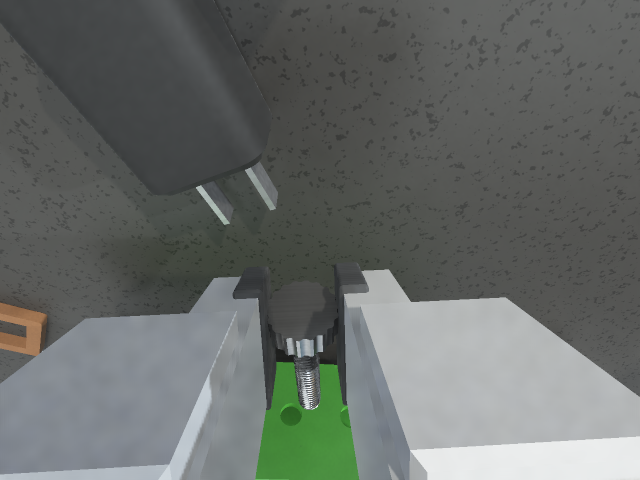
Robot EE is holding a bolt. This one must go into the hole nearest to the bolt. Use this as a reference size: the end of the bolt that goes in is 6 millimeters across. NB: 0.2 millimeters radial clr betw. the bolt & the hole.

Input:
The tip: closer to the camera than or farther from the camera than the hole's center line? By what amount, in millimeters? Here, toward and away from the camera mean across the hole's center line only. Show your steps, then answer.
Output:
Tip at [309, 399], hole at [291, 414]
Gap along the axis ≈ 13.5 mm
Pushed straight in, it lands at [305, 418]
Its miss has a component of 1.2 px closer to the camera
Scale that way ≈ 3.54 px/mm
Offset = 1.2 / 3.54 = 0.3 mm
=> Closer, 0.3 mm

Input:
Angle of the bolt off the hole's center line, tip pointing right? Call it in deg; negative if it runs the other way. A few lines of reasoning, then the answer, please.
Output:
Tip at [309, 399]
30 mm back along its center line: [304, 339]
If it were straight, that would be at [322, 341]
The difference has a component of 17.4 px left
At about 4.64 px/mm, that's 17.4 / 4.64 = 3.8 mm
Its rear end leans asin(3.8 / 30) = 7° that way, so its tip points right
=> 7

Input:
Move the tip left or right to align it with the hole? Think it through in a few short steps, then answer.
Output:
Tip at [309, 399], hole at [291, 414]
Gap along the axis ≈ 13.5 mm
Pushed straight in, it lands at [305, 418]
Its miss has a component of 15.0 px right
Scale that way ≈ 3.38 px/mm
Offset = 15.0 / 3.38 = 4.4 mm
=> Left
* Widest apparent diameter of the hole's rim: 23 px
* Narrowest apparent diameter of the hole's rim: 22 px
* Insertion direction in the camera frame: [-0.11, 0.72, 0.68]
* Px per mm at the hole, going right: 3.4
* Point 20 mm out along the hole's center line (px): [295, 384]
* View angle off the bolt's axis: 23°
